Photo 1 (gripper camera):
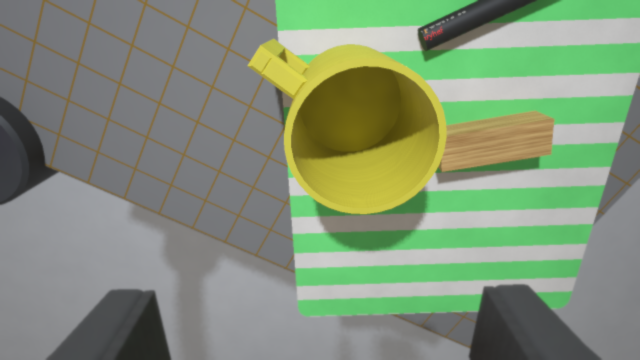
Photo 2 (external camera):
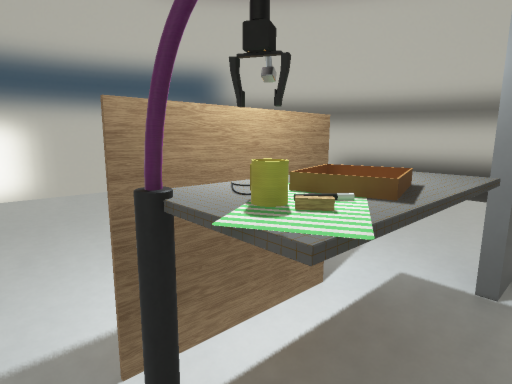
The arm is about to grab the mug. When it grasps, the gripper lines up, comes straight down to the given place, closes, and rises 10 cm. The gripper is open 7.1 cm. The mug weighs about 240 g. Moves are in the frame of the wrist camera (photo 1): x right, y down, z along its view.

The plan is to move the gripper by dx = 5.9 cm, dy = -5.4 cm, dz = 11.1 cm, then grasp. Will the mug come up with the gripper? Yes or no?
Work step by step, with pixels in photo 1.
Open fingertips: (365, 140) and (498, 139)
Their height above the table: 8.5 cm
Way in: clear.
The fingers overlap it by 1.0 cm from their tips.
Width at the pads: 0.5 cm
Once gripped, the pads press on it about 10° from head-on.
Weight: about 240 g
Center of mass: (347, 110), 4.4 cm horizontally from the middle of where it's gripped
The pads can hold that.
Answer: Yes

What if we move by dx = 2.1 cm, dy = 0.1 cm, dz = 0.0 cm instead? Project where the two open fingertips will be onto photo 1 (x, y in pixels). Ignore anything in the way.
(257, 328) and (566, 324)

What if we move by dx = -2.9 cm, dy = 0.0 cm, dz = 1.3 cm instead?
(74, 306) and (344, 302)
